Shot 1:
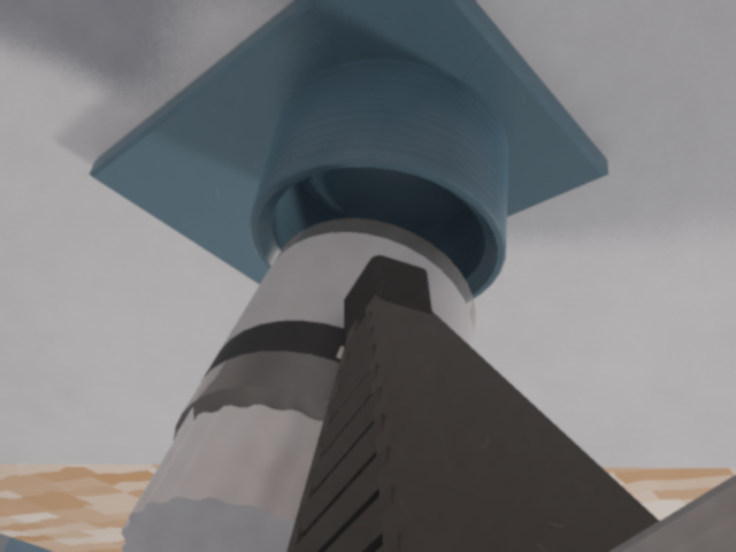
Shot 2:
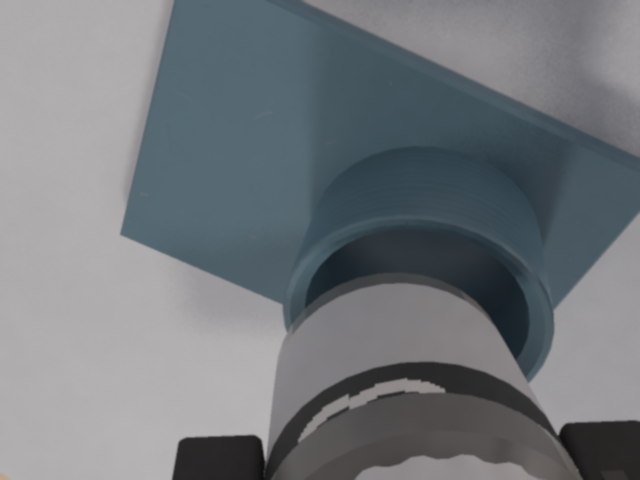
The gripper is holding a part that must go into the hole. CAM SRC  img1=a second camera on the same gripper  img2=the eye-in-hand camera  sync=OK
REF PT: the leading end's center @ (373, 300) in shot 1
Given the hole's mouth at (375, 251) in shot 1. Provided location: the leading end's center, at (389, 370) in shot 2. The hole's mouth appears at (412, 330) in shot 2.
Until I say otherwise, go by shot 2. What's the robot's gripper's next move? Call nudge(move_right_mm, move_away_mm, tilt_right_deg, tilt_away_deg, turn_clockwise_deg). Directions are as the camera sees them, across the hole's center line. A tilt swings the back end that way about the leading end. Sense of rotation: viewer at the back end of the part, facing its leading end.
nudge(2.7, -2.0, -11, 15, 0)

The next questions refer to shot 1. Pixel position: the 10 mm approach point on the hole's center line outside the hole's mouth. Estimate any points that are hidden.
(368, 302)

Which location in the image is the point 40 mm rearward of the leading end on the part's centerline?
(289, 511)

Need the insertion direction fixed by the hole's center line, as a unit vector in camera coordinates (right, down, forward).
[0.12, -0.81, 0.57]

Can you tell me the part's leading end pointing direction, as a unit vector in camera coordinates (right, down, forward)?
[0.26, -0.60, 0.76]

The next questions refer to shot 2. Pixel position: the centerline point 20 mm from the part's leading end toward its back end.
(407, 462)

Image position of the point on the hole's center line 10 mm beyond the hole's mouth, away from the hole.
(407, 378)

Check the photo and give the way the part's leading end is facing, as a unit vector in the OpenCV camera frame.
[-0.01, -0.35, 0.94]

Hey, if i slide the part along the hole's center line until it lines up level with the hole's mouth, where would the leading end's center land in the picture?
(393, 337)

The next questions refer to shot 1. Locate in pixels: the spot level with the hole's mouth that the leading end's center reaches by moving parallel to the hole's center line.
(379, 263)

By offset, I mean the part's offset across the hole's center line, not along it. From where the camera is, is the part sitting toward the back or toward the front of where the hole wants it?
back

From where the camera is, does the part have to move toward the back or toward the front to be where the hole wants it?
front

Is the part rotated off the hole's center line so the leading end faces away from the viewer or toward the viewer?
Away

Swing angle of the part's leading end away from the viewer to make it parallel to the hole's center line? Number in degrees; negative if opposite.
-16
